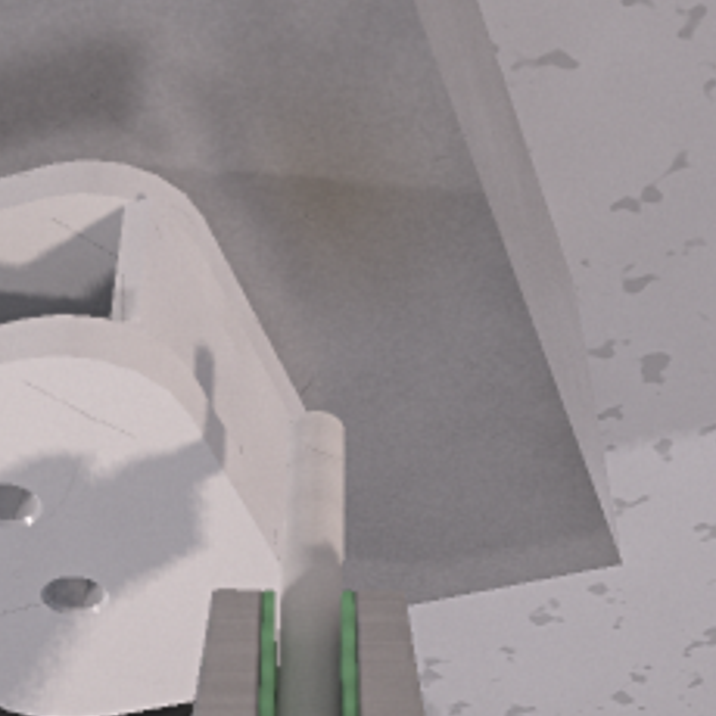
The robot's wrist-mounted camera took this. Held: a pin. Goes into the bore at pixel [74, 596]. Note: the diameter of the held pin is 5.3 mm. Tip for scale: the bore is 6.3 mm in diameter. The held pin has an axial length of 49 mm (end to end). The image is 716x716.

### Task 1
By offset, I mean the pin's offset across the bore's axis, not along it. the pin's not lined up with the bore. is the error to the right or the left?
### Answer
to the right
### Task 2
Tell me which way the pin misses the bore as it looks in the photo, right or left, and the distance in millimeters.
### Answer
Right, 23.3 millimeters
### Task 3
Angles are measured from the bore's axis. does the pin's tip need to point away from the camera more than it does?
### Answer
no
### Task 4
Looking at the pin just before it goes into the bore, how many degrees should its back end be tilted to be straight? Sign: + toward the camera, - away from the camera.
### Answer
-2°
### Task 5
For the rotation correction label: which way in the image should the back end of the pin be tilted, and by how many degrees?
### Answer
Right, 2°
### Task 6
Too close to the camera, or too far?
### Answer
Too close.
